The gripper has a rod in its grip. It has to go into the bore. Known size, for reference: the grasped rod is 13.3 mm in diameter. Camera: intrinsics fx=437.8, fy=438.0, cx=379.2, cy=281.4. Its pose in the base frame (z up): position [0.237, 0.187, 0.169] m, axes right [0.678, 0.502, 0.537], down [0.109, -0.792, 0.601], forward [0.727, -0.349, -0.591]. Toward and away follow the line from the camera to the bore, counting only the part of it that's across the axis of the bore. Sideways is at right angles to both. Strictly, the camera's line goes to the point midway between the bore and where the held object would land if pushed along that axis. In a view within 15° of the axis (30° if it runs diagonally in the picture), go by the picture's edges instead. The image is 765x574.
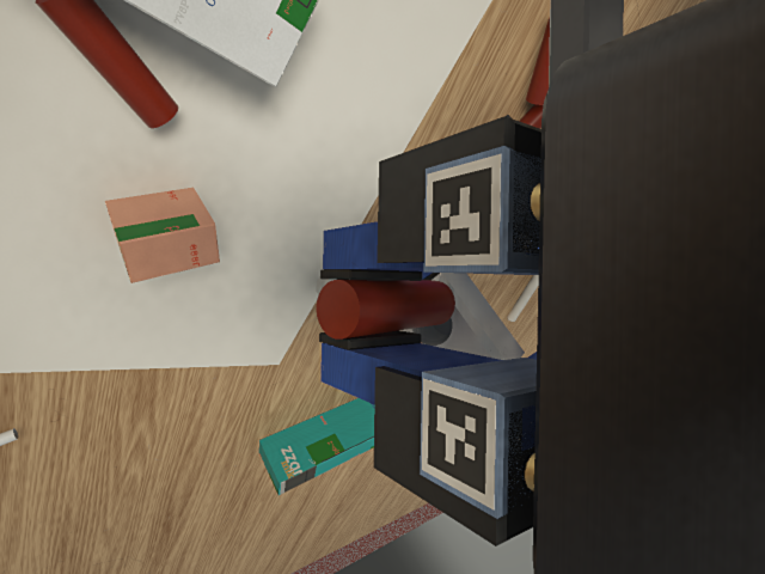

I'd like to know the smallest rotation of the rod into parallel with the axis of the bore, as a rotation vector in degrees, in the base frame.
[0, 10, -1]

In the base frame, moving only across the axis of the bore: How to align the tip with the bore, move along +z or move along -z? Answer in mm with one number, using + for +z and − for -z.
2.3

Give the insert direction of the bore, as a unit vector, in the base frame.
[0.95, 0.00, -0.31]

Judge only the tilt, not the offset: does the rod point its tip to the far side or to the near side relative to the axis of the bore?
near side

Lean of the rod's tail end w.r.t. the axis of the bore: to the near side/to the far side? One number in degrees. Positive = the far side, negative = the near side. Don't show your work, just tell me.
7

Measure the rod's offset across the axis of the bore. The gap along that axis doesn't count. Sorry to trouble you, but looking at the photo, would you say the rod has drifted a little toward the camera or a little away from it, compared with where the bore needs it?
toward

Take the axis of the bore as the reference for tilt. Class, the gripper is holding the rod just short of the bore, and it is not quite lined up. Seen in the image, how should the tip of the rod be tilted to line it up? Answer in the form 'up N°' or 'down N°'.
up 8°

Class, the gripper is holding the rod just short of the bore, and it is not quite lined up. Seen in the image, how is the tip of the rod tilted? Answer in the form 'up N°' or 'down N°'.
down 8°

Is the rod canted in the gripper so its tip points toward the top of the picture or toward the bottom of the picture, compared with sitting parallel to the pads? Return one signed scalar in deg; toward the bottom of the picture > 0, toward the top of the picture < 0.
0

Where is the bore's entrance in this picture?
(431, 323)

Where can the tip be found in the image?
(435, 302)

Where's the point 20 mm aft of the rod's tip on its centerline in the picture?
(397, 305)

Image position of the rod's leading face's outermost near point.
(453, 294)

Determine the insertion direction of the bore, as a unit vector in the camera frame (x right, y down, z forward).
[0.48, -0.08, 0.88]

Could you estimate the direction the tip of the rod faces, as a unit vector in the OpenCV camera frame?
[0.61, 0.00, 0.79]

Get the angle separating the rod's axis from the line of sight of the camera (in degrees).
30

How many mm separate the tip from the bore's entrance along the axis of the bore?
1.3 mm

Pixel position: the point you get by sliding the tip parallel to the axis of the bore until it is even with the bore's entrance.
(437, 302)

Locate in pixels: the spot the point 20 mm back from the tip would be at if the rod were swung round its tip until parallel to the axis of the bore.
(407, 312)
